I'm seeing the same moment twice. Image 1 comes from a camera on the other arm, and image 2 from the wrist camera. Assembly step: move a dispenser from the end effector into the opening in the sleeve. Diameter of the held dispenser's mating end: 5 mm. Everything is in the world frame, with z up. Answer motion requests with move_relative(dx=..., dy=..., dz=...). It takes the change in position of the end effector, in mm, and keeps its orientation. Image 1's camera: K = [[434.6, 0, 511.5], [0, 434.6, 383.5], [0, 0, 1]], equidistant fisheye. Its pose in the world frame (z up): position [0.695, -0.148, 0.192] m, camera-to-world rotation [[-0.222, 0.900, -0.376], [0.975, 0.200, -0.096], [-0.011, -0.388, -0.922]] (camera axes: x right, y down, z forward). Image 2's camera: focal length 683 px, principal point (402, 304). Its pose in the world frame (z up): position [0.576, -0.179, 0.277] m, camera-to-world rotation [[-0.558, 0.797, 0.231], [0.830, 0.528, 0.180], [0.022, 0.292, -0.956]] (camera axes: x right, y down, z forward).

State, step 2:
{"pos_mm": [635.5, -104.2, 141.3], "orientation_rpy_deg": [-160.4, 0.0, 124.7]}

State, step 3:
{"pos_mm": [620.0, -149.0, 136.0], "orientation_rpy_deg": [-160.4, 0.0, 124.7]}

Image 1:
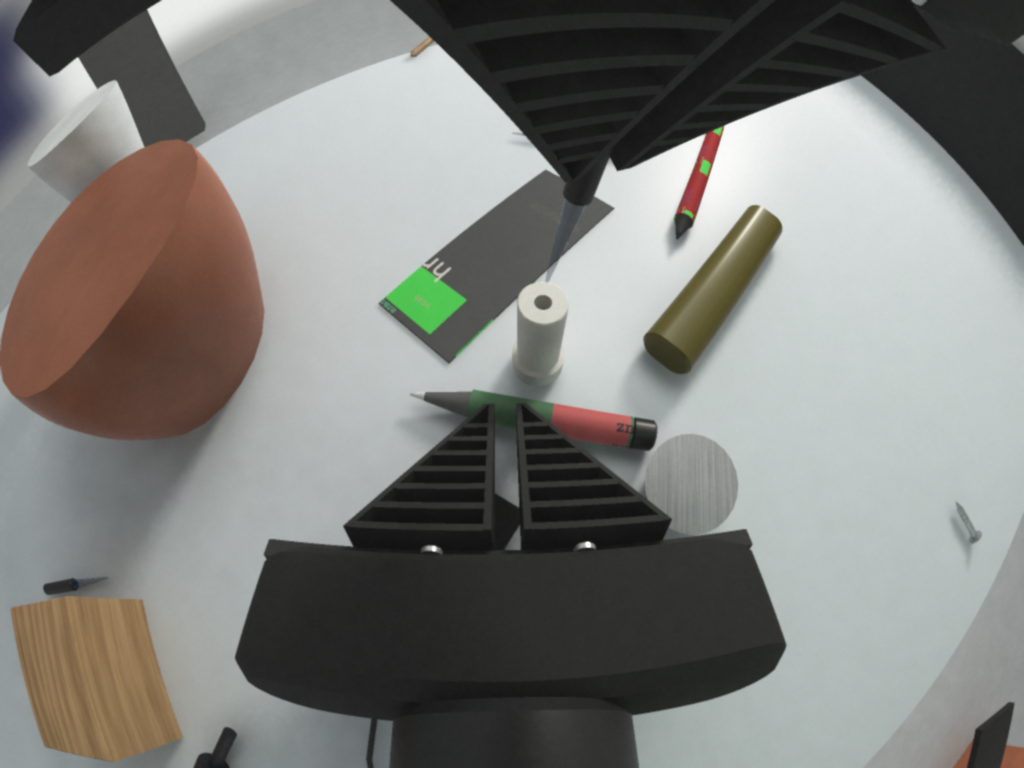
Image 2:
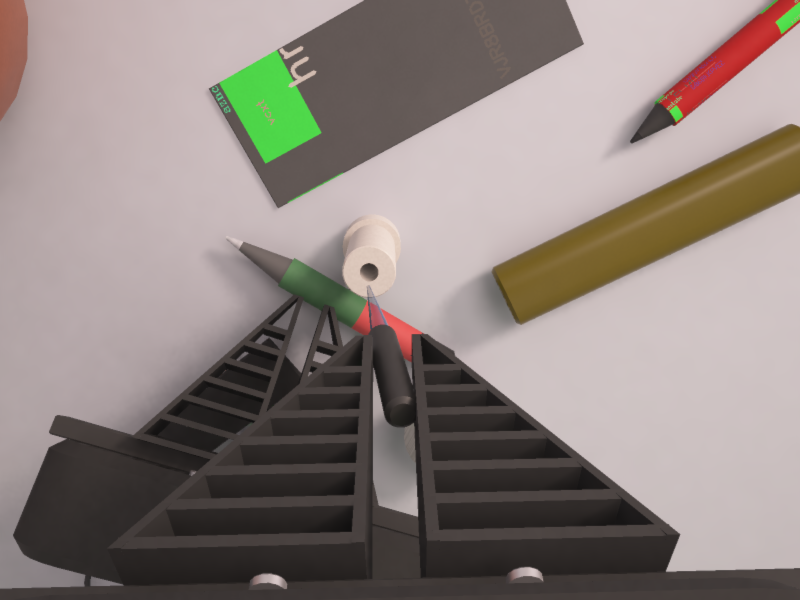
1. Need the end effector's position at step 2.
[635.5, -104.2, 141.3]

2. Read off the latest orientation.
[-160.4, 0.0, 124.7]

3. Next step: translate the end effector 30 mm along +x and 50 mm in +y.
move_relative(dx=30.0, dy=50.0, dz=0.0)
